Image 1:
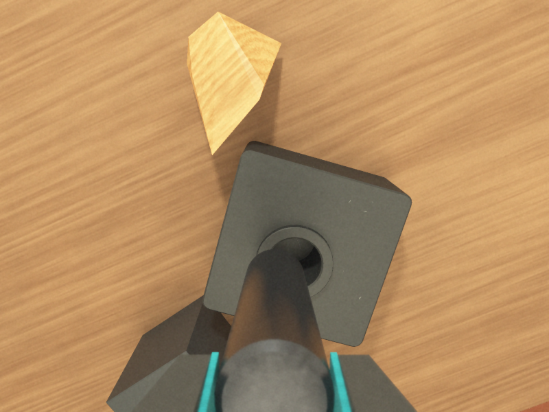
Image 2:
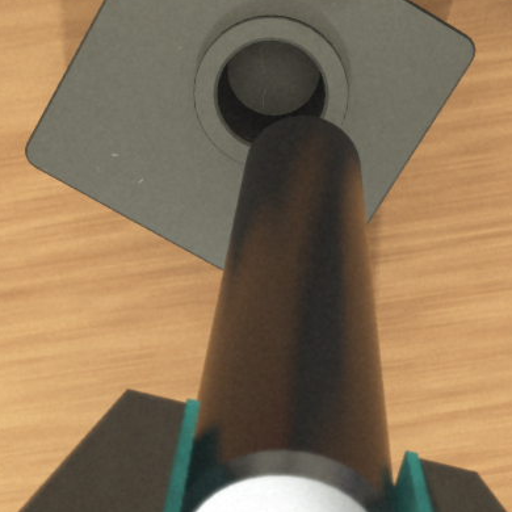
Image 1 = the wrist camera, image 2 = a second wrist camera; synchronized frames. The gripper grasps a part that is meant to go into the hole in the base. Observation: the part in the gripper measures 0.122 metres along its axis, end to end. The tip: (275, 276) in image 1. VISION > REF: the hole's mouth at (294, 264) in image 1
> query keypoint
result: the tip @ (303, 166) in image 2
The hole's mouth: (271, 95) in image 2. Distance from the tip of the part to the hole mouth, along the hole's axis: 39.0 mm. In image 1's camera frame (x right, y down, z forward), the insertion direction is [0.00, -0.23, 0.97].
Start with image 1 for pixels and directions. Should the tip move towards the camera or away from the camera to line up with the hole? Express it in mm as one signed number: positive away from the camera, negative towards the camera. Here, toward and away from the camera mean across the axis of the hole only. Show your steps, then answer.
Tip at (275, 276), hole at (294, 264)
Gap along the axis ≈ 39.0 mm
Pushed straight in, it lands at (275, 250)
Its miss has a component of 15.1 px towards the camera
Scale that way ≈ 1.68 px/mm
Offset = 15.1 / 1.68 = 9.0 mm
=> 9.0

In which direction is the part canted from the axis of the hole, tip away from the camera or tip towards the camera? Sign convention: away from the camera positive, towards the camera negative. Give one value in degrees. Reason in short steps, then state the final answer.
Tip at (275, 276)
50 mm back along its center line: (274, 308)
If it were straight, that would be at (275, 326)
The difference has a component of 17.5 px towards the camera
At about 2.43 px/mm, that's 17.5 / 2.43 = 7.2 mm
Its tail end leans asin(7.2 / 50) = 8° that way, so its tip points away from the camera
=> 8
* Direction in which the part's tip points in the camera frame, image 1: [0.00, -0.09, 1.00]
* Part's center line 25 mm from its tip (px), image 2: (301, 210)
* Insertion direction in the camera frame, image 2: [0.00, -0.23, 0.97]
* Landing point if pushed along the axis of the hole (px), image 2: (301, 132)

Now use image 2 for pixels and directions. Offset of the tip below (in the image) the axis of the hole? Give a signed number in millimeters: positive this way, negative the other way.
10.8

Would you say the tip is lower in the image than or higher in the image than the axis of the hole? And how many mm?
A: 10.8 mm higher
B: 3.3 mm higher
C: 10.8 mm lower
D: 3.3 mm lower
C
